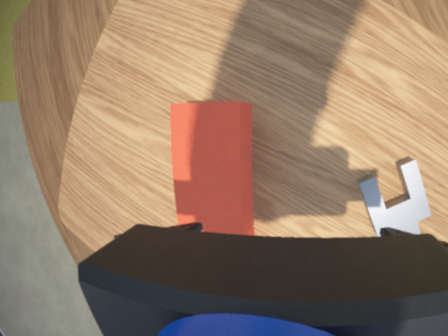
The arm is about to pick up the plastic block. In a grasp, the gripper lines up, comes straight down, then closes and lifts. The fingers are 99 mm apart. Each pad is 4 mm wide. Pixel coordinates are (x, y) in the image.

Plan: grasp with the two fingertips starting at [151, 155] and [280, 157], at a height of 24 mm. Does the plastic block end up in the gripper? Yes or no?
Yes
